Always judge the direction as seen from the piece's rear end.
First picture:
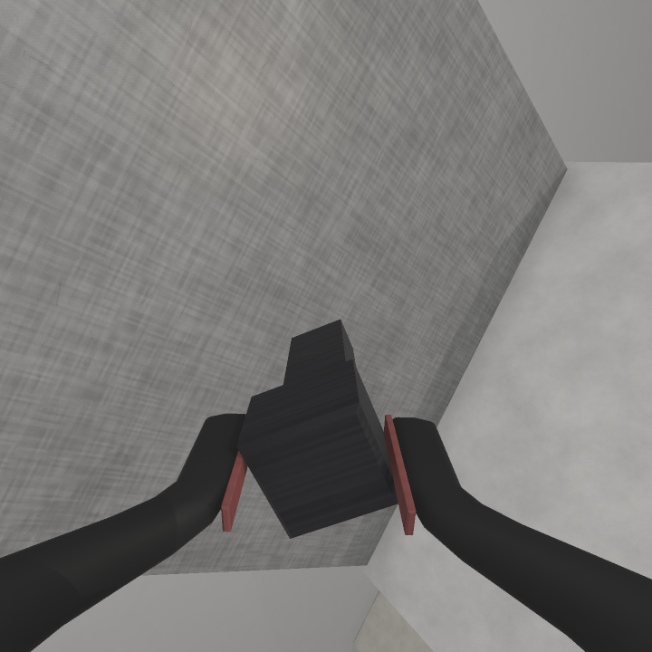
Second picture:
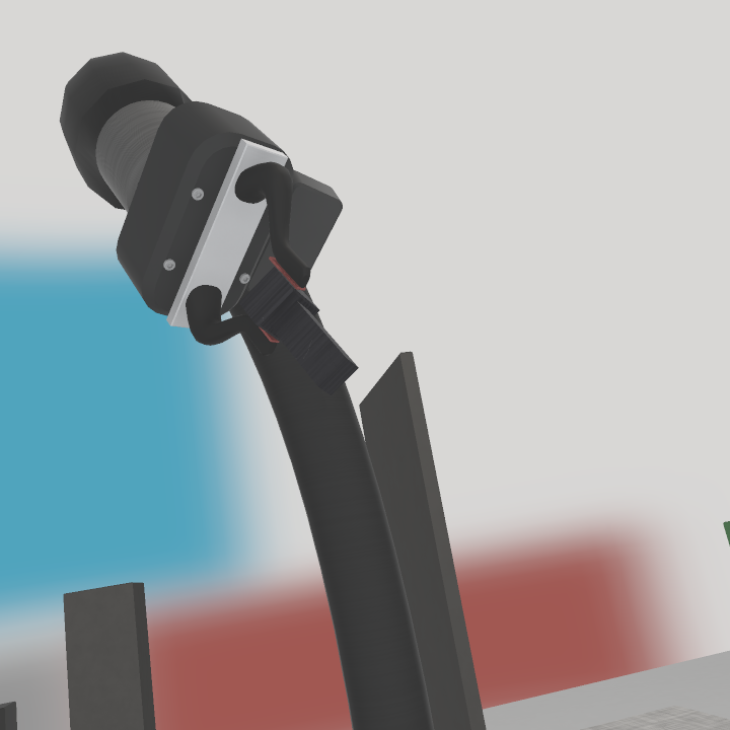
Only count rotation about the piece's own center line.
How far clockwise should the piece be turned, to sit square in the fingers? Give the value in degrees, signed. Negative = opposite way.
24
